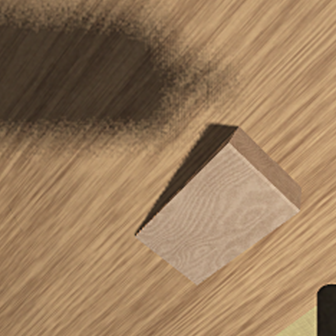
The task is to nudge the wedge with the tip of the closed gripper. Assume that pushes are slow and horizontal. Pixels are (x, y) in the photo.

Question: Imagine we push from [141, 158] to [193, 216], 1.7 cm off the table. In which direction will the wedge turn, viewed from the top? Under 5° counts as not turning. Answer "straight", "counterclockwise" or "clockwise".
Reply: counterclockwise
